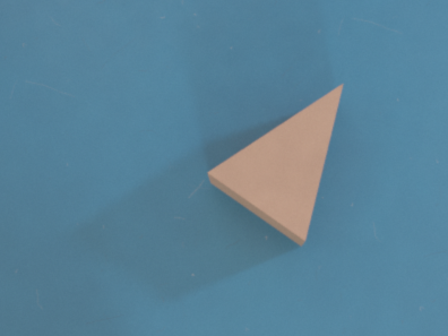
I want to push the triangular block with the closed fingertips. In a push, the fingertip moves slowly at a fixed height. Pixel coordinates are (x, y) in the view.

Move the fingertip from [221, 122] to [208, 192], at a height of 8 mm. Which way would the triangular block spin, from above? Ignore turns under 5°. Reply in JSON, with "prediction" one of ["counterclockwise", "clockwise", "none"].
{"prediction": "counterclockwise"}
